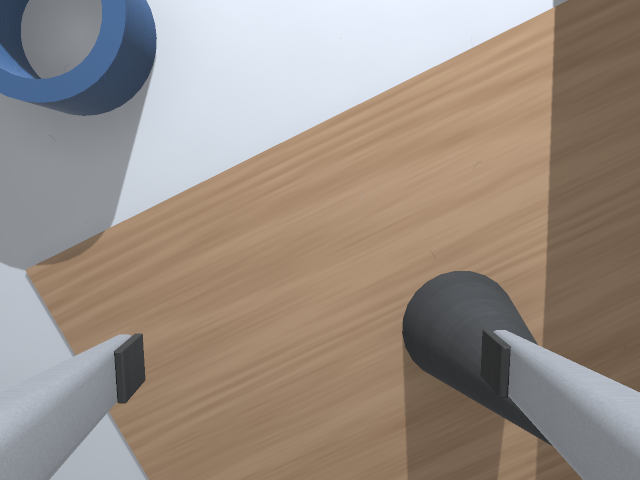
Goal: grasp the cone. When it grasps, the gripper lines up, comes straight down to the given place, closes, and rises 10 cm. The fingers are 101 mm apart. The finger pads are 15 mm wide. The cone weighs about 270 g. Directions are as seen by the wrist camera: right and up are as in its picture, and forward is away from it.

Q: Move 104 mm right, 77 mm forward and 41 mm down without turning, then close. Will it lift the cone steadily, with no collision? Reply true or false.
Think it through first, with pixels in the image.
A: Open fingertips: (428, 400) and (638, 397)
Their height above the table: 110 mm
Way in: clear.
The fingers overlap it by 26 mm from their tips.
Width at the pads: 28 mm
Once gripped, the pads press on it about 15° from head-on.
Weight: about 270 g
Center of mass: (481, 348), 3 mm horizontally from the middle of where it's gripped
The pads can hold that.
Answer: true
